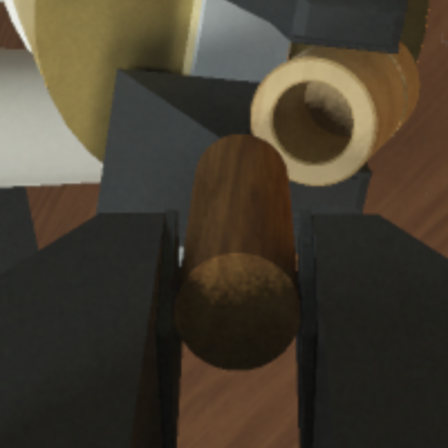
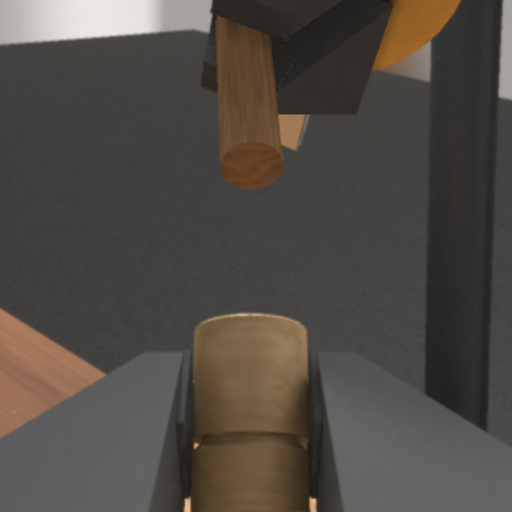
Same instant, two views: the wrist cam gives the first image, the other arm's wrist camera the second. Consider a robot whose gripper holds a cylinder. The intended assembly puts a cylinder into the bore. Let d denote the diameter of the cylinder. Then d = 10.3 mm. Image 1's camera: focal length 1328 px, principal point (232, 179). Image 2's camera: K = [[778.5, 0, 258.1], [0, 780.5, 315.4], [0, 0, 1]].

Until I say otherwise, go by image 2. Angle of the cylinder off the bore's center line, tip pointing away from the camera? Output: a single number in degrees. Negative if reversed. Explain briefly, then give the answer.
Tip at (251, 166)
30 mm back along its center line: (244, 53)
If it were straight, that would be at (252, 12)
The difference has a component of 33.9 px further from the camera
At about 3.63 px/mm, that's 33.9 / 3.63 = 9.3 mm
Its back end leans asin(9.3 / 30) = 18° that way, so its tip points nearer to the camera
Answer: -18

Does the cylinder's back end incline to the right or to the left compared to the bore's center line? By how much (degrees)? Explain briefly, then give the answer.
Tip at (251, 166)
30 mm back along its center line: (244, 53)
If it were straight, that would be at (252, 12)
The difference has a component of 8.2 px to the left
At about 5.54 px/mm, that's 8.2 / 5.54 = 1.5 mm
Its back end leans asin(1.5 / 30) = 3° that way, so its tip points to the right
Answer: 3° left

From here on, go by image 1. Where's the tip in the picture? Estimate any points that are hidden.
(241, 179)

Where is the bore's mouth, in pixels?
(312, 122)

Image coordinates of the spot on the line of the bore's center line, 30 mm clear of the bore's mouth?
(235, 183)

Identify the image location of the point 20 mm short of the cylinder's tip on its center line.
(239, 237)

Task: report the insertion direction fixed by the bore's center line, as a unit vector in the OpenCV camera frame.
[0.33, -0.26, 0.91]

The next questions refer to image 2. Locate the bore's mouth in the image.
(250, 330)

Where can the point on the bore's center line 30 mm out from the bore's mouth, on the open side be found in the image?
(251, 154)

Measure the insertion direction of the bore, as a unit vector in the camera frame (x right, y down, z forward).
[0.00, 0.95, -0.31]

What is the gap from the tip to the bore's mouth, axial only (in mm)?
27.9

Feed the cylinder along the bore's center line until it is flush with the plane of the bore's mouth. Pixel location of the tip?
(251, 330)

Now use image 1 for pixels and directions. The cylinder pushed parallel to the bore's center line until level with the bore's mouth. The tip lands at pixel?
(311, 123)
